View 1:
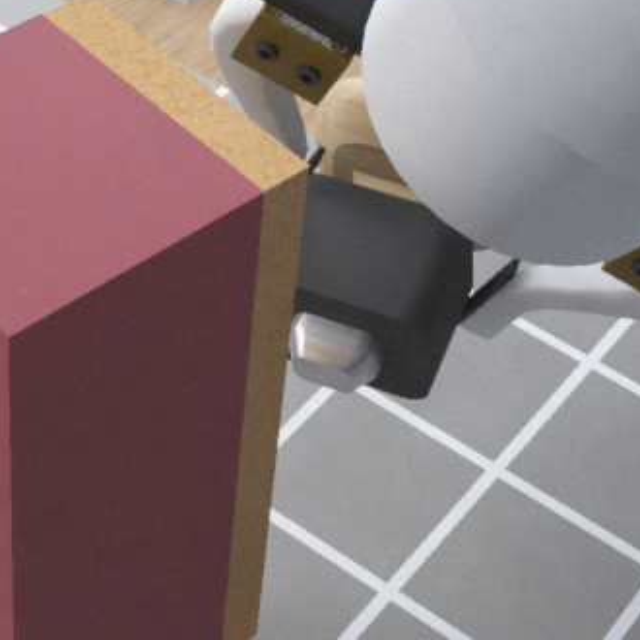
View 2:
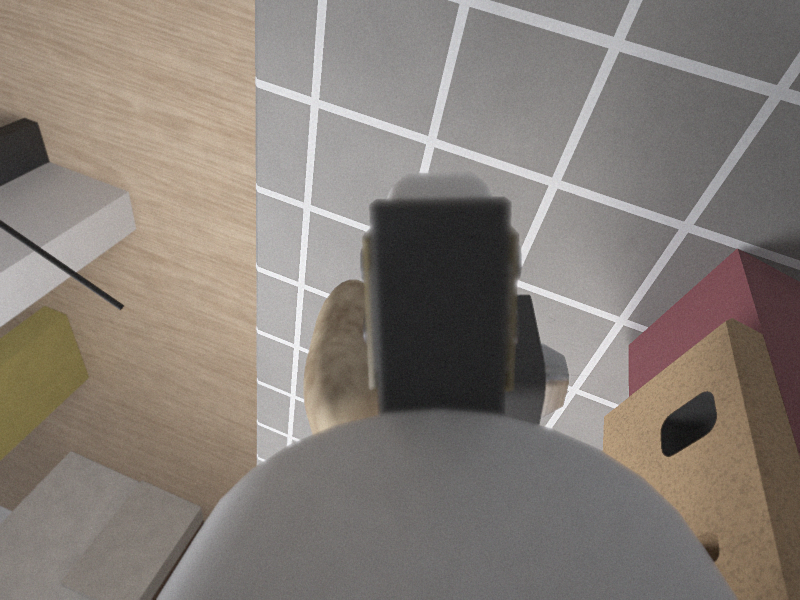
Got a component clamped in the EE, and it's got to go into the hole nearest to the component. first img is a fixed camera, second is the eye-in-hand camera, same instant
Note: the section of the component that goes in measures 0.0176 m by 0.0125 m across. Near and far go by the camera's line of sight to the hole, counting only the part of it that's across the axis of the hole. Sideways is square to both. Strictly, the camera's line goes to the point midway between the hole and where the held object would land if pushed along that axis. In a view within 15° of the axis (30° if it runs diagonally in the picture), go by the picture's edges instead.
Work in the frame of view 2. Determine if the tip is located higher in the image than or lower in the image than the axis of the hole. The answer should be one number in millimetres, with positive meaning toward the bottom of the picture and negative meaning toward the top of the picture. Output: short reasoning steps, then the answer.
Tip at (562, 381), hole at (686, 424)
Gap along the axis ≈ 31.1 mm
Pushed straight in, it lands at (678, 443)
Its miss has a component of 21.0 px toward the bottom of the picture
Scale that way ≈ 4.22 px/mm
Offset = 21.0 / 4.22 = 5.0 mm
Answer: 5.0
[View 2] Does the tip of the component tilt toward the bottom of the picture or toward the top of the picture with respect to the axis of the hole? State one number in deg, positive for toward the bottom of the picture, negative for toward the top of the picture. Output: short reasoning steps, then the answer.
Tip at (562, 381)
50 mm back along its center line: (353, 379)
If it were straight, that would be at (376, 280)
The difference has a component of 100.0 px toward the bottom of the picture
At about 4.16 px/mm, that's 100.0 / 4.16 = 24.0 mm
Its back end leans asin(24.0 / 50) = 29° that way, so its tip points toward the top of the picture
Answer: -29
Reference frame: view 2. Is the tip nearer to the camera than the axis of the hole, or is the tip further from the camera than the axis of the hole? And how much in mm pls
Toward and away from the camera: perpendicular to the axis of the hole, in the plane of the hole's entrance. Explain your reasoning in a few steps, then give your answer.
View 2: tip at (562, 381), hole at (686, 424)
View 1: tip at (322, 375), hole at (205, 484)
Let g be the gap along the axis, d the offset away from view 2's camera, and s the offset downward in view 2
s ≈ 5.0 mm
In view 2 it looks 26.0 mm out along the axis: 0.85 g + 0.52 d - 0.01 s = 26.0
In view 1 it looks 28.7 mm out along the axis: 0.9 g - 0.43 d + 0.09 s = 28.7
Solving: g = 31.1 mm, d = -0.7 mm
Answer: nearer, 0.7 mm
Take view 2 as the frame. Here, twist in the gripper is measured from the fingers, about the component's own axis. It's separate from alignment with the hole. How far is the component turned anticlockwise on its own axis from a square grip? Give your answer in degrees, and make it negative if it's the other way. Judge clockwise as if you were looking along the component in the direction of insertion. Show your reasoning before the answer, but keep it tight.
Across its tip, its midline runs from (559, 367) to (566, 395)
Square in the fingers, that would run from (558, 373) to (567, 389)
So it's rolled about 25° clockwise
Answer: -25
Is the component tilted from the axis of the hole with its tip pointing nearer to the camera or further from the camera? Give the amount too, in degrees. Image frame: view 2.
nearer, 4°
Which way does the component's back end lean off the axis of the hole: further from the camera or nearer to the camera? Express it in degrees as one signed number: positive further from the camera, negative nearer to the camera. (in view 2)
4
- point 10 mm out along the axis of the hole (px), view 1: (247, 456)
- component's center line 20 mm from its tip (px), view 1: (362, 287)
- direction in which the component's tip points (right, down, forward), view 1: [-0.38, 0.74, -0.55]
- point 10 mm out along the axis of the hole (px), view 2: (649, 404)
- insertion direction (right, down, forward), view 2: [0.88, 0.47, 0.00]
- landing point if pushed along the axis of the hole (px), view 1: (194, 459)
